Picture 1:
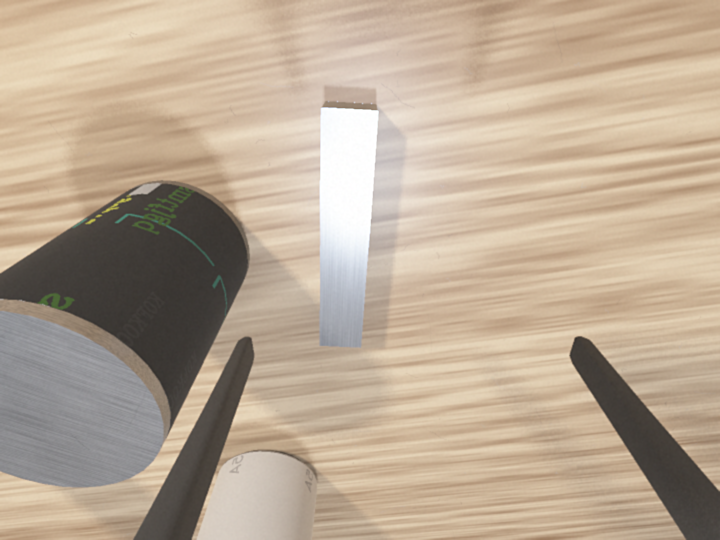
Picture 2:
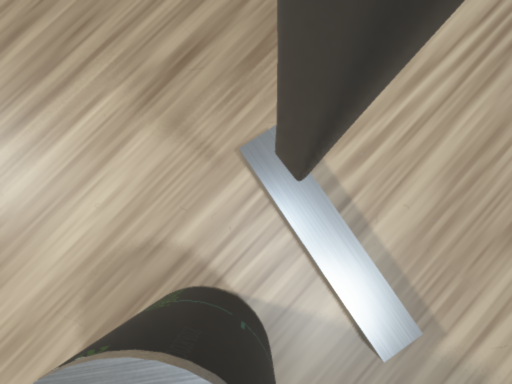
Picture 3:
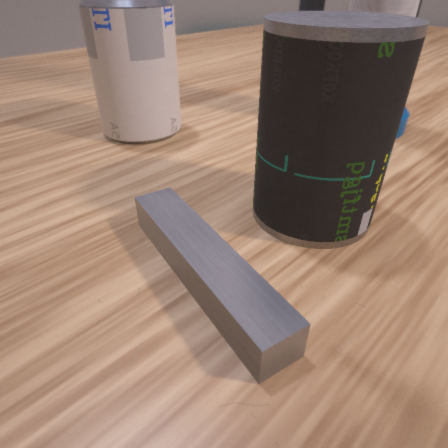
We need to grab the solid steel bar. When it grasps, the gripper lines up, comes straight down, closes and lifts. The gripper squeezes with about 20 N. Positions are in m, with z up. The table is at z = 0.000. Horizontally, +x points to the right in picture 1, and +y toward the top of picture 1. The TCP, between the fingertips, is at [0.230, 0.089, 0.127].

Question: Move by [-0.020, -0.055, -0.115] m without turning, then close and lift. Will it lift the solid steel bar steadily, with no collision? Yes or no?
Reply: Yes

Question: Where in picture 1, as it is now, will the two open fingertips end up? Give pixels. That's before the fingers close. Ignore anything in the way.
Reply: [280, 284] and [411, 284]

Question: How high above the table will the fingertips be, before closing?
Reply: 0.012 m

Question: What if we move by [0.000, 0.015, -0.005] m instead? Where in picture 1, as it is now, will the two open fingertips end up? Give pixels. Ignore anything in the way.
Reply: [249, 274] and [579, 273]

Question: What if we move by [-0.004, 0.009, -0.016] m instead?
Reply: [247, 274] and [534, 273]

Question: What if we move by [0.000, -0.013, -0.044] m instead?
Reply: [290, 290] and [501, 290]

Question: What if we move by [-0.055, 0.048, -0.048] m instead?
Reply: [60, 80] and [322, 78]

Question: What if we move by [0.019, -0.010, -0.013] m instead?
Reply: [344, 345] and [615, 345]

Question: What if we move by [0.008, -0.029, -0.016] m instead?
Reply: [306, 389] and [549, 389]
